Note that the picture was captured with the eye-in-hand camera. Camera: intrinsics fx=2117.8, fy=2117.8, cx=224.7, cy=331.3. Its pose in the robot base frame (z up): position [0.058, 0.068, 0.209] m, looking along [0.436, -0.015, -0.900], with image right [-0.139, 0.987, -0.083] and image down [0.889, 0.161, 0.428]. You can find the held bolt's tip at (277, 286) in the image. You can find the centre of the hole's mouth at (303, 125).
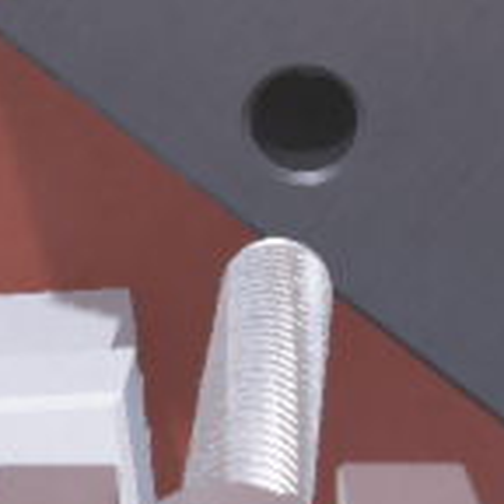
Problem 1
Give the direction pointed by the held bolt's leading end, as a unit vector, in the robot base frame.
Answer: [0.00, 0.00, -1.00]

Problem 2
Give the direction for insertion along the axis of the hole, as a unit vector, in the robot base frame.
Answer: [0.00, 0.00, -1.00]

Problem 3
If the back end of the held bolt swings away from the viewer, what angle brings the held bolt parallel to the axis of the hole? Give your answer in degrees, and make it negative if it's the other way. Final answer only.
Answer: 0

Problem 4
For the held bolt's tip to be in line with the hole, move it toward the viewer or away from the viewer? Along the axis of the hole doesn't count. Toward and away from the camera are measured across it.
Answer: Away

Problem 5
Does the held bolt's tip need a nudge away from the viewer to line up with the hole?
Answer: Yes
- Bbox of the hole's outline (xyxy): [249, 73, 357, 175]
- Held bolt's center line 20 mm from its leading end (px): (258, 415)
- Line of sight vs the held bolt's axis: 24°
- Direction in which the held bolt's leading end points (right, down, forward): [0.08, -0.43, 0.90]
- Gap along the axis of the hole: 36.0 mm
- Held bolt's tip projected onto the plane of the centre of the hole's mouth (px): (303, 117)
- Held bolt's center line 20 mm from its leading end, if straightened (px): (258, 415)
